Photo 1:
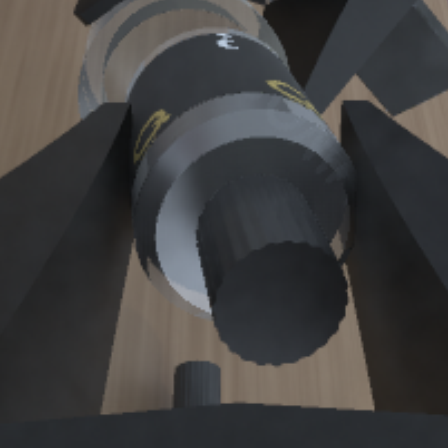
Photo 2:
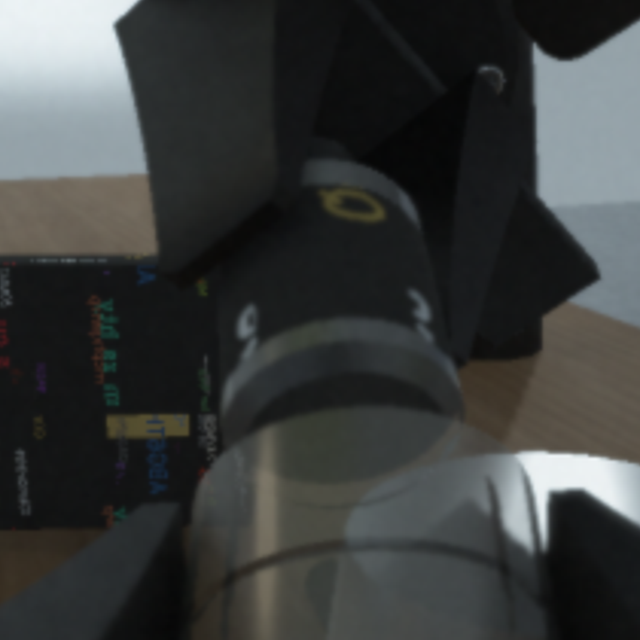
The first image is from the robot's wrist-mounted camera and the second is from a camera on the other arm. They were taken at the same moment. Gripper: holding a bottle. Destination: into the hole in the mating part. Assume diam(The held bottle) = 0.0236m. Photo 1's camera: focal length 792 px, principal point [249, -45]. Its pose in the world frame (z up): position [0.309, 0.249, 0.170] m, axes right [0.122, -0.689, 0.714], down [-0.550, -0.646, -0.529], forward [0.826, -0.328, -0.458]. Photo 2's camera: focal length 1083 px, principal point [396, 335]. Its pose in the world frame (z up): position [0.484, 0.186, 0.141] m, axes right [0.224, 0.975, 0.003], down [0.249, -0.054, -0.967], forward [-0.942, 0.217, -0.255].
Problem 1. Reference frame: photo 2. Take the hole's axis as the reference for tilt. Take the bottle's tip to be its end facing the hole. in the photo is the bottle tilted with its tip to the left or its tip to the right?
right
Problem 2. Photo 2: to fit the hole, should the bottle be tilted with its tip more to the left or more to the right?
left
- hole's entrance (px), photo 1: [186, 92]
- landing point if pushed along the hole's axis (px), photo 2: [348, 506]
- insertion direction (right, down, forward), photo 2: [0.05, 0.71, -0.70]
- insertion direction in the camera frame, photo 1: [-0.16, -0.11, 0.98]
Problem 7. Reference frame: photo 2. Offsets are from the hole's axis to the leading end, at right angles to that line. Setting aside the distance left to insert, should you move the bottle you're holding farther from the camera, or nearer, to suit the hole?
Farther
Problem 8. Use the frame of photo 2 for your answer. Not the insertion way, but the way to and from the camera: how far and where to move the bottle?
2 mm farther from the camera
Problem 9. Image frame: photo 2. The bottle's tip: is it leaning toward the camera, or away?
toward
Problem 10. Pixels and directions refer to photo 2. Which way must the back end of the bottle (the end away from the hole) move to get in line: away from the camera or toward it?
Toward it
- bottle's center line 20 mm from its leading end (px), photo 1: [233, 170]
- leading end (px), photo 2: [346, 444]
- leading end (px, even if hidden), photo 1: [209, 105]
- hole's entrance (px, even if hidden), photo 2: [365, 518]
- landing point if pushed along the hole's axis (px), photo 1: [203, 90]
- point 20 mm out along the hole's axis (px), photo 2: [360, 361]
